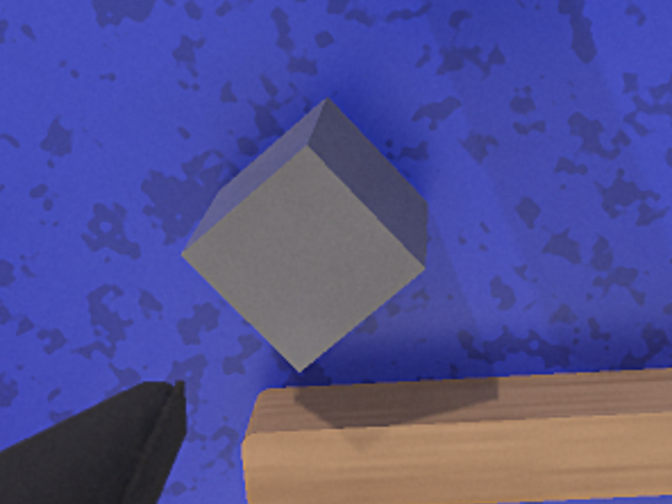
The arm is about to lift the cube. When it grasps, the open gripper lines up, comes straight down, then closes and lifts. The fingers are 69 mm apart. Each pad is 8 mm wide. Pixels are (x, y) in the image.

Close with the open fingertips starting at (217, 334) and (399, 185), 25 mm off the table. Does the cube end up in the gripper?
Yes
